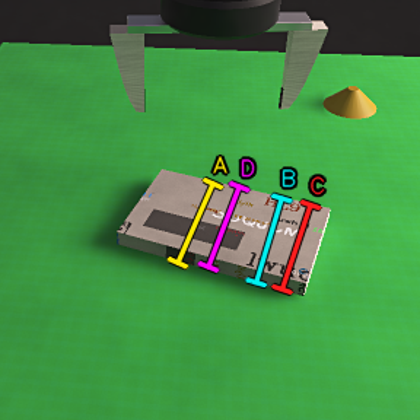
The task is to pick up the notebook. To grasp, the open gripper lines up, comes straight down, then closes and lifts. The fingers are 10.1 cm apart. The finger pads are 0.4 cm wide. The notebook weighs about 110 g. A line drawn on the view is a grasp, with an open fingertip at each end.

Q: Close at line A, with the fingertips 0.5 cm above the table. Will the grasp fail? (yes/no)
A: no
